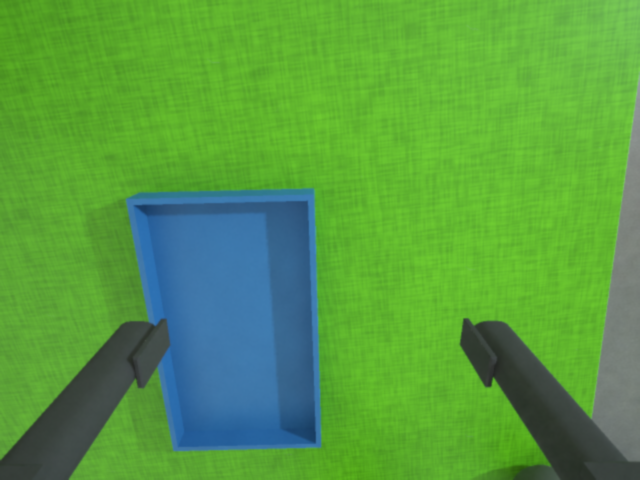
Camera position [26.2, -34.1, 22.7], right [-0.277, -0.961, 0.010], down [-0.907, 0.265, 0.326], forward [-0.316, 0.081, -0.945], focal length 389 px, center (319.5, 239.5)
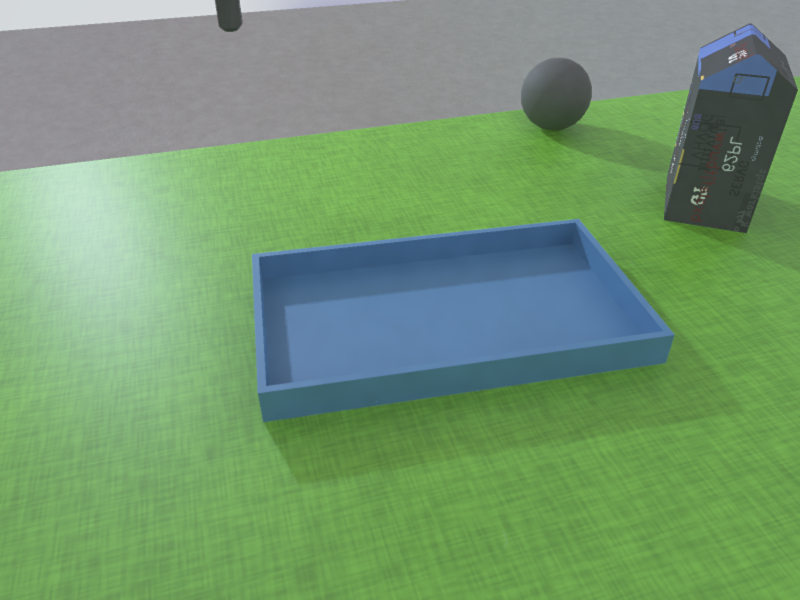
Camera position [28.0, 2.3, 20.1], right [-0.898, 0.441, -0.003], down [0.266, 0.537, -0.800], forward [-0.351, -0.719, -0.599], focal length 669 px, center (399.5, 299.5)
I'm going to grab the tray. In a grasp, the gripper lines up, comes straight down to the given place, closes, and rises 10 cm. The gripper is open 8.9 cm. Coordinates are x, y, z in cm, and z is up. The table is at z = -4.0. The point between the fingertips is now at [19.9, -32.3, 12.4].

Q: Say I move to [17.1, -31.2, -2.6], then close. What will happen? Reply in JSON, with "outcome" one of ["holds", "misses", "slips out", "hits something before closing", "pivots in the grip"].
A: {"outcome": "holds"}

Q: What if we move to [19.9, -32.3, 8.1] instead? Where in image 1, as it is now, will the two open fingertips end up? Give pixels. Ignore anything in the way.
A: [206, 273] and [423, 273]

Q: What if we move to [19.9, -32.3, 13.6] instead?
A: [153, 355] and [475, 354]

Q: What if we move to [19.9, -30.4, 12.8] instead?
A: [105, 354] and [403, 354]
